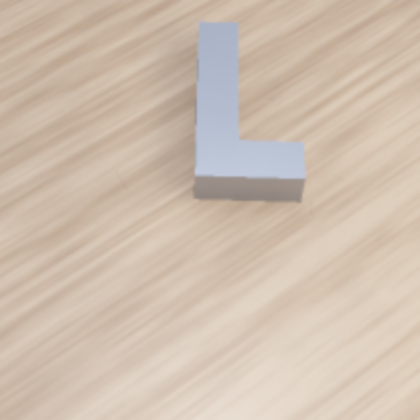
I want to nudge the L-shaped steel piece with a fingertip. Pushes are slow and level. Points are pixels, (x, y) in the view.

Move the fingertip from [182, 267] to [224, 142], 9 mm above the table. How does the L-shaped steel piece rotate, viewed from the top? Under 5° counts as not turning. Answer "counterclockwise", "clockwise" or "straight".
straight
